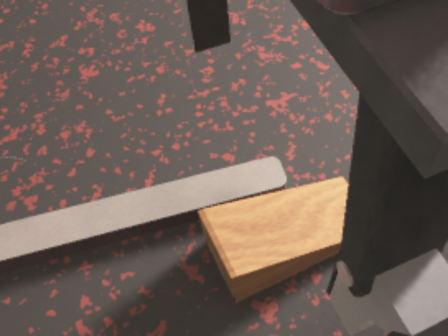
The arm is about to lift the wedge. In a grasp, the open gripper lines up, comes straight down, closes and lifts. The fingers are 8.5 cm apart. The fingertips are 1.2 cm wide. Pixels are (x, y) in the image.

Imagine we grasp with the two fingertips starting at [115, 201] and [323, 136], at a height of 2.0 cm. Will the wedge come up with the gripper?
No.
